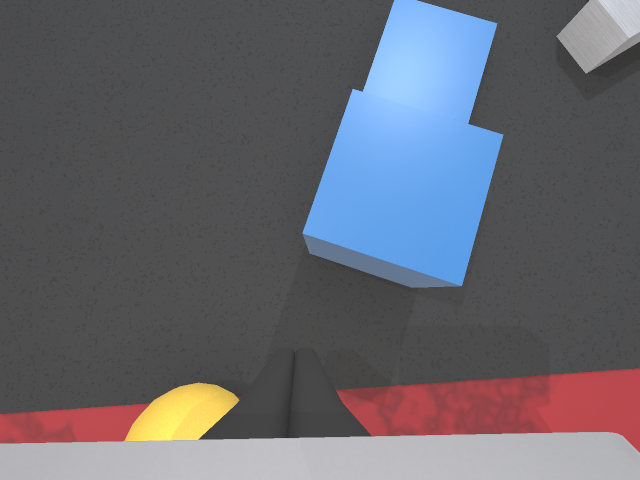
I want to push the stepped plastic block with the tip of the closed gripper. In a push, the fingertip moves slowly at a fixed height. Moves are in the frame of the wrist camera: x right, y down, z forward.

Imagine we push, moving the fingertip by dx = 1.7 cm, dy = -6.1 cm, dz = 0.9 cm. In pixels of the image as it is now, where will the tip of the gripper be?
[344, 188]

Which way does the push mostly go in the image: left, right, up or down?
up

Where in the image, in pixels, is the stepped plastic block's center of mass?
[397, 168]

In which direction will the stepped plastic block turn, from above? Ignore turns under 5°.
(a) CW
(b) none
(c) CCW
a

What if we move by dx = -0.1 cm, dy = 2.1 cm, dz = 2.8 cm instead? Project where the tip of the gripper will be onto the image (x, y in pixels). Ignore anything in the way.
[297, 387]

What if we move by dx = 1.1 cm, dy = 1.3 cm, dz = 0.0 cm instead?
[327, 396]

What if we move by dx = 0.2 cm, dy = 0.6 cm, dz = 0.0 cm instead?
[301, 377]

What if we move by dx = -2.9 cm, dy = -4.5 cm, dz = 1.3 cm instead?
[222, 231]

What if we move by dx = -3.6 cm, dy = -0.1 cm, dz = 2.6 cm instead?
[213, 337]

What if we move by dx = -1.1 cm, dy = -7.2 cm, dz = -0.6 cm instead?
[260, 147]

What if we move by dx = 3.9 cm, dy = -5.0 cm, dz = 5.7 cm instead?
[379, 224]

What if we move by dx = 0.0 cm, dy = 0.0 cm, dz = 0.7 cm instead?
[297, 353]
